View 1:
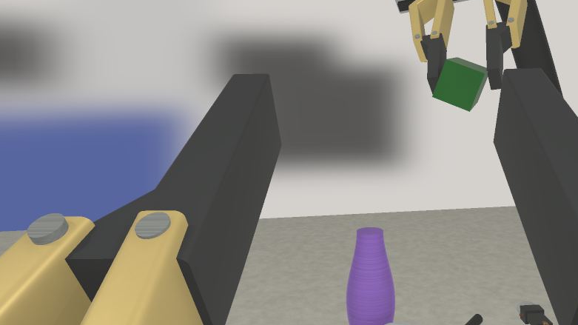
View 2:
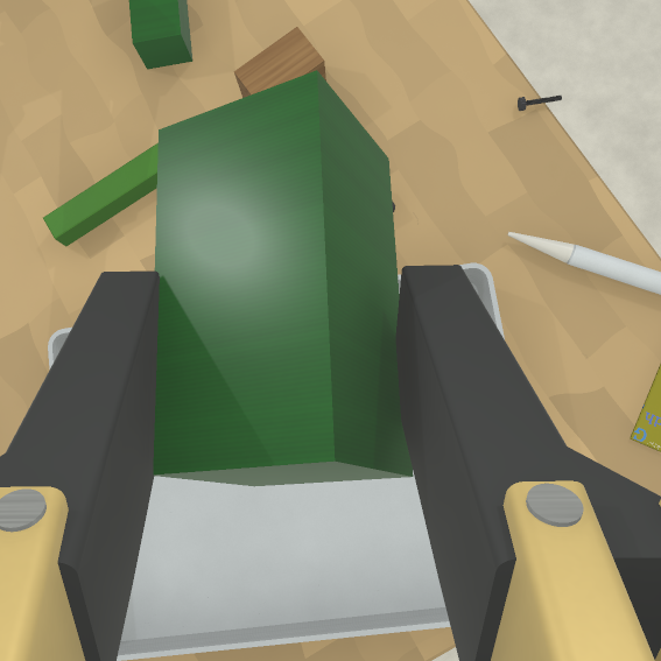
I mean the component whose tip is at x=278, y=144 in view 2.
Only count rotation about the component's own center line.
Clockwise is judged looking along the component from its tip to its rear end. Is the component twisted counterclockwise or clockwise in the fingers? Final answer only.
Clockwise

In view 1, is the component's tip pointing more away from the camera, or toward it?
Toward
